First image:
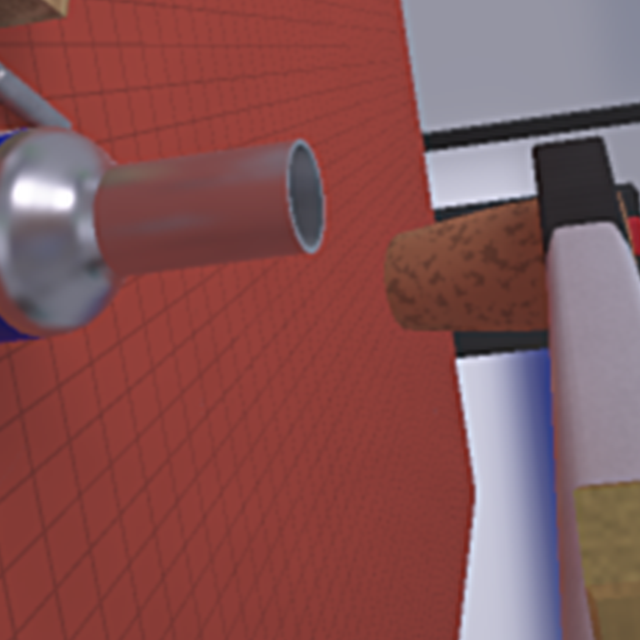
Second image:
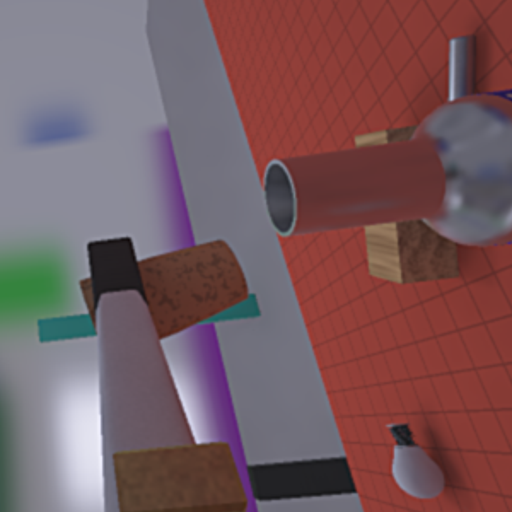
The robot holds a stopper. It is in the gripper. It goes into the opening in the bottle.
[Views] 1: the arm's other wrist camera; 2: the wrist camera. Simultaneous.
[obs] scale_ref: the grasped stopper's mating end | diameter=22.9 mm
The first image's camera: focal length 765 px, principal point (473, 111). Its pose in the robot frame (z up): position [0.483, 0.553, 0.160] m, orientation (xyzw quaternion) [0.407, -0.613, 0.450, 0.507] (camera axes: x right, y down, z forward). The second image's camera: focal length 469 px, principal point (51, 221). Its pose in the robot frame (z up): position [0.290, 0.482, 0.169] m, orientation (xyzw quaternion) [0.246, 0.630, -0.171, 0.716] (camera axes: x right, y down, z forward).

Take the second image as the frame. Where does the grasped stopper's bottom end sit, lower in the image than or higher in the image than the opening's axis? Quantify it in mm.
Lower, 19.8 mm
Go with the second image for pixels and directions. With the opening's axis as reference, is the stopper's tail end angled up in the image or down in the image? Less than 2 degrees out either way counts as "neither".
Down
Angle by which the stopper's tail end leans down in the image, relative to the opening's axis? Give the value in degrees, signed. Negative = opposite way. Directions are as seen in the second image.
+13
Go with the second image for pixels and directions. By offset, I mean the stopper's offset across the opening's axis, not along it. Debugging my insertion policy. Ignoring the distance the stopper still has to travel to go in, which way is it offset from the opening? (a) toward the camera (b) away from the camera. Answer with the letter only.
a
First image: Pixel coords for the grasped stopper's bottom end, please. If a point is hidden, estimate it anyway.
(405, 281)
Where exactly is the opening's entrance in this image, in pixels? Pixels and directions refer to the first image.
(307, 195)
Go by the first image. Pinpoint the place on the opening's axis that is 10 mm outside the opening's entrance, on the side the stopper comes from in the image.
(349, 189)
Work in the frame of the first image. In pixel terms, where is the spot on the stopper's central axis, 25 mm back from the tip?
(529, 264)
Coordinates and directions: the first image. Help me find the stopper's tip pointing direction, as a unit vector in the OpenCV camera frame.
[-0.94, 0.19, 0.30]
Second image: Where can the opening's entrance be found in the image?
(278, 198)
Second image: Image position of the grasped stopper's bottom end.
(232, 269)
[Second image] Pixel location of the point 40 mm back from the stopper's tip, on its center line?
(102, 316)
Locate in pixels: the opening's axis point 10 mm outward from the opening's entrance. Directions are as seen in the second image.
(248, 202)
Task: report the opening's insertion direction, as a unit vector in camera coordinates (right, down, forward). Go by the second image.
[0.99, -0.14, -0.08]
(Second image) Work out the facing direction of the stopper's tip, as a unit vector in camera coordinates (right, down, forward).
[0.93, -0.36, -0.06]
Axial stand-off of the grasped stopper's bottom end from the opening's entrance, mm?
24.9 mm
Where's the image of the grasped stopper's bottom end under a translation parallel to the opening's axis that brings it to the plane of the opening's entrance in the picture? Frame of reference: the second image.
(321, 257)
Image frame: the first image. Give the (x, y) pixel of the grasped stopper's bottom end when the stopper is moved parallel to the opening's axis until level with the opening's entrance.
(280, 296)
